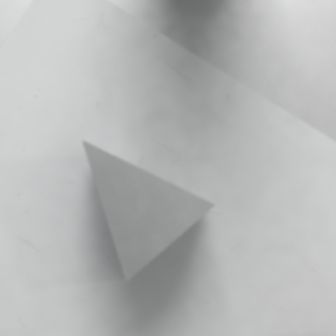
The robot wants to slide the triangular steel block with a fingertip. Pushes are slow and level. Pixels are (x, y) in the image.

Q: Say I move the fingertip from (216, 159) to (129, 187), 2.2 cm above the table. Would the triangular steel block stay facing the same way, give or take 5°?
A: No
